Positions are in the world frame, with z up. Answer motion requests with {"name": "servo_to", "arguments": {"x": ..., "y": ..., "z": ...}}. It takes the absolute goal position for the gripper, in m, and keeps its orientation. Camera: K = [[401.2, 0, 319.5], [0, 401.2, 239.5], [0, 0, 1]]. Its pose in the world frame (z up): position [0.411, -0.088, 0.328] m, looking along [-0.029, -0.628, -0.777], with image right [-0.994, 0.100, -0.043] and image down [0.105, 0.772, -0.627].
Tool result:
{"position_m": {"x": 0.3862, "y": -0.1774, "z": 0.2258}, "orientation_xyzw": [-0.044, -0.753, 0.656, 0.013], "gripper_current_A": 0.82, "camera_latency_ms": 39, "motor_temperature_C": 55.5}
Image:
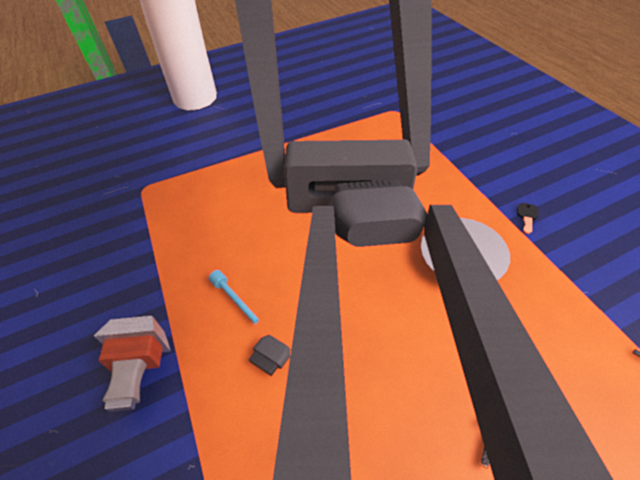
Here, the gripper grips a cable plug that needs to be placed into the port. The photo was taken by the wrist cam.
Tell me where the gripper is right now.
{"x": 0.3862, "y": -0.1774, "z": 0.2258}
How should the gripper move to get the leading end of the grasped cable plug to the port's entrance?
{"name": "servo_to", "arguments": {"x": 0.3958, "y": -0.1798, "z": 0.2254}}
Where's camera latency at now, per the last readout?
39 ms
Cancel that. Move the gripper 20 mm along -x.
{"name": "servo_to", "arguments": {"x": 0.3662, "y": -0.1774, "z": 0.2258}}
